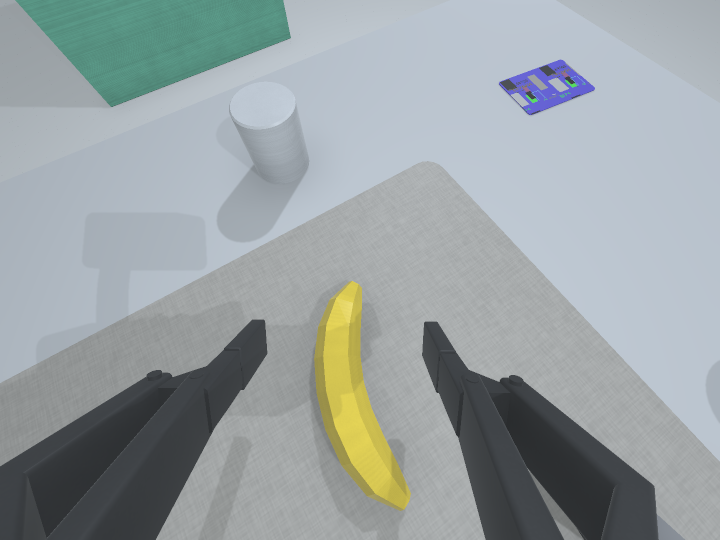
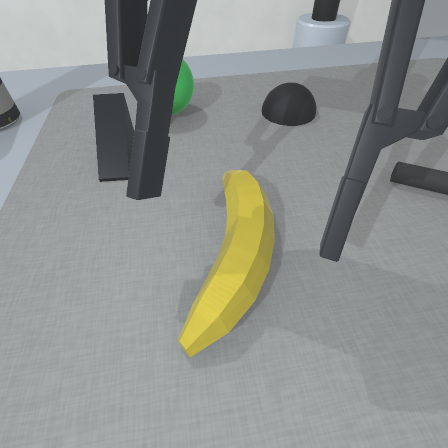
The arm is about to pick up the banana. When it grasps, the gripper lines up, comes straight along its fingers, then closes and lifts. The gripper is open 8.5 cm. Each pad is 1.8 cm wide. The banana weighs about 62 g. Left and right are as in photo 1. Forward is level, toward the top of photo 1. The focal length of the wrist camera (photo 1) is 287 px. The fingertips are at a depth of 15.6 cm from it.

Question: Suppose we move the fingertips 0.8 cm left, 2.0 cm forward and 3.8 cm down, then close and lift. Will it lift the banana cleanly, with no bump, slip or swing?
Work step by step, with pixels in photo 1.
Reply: Open fingertips: (275, 317) and (398, 318)
Their height above the table: 1.3 cm
Way in: clear.
The fingers overlap it by 2.2 cm from their tips.
Width at the pads: 2.8 cm
Once gripped, the pads press on it head-on.
Weight: about 62 g
Center of mass: (349, 385)
The pads can hold that.
Answer: Yes
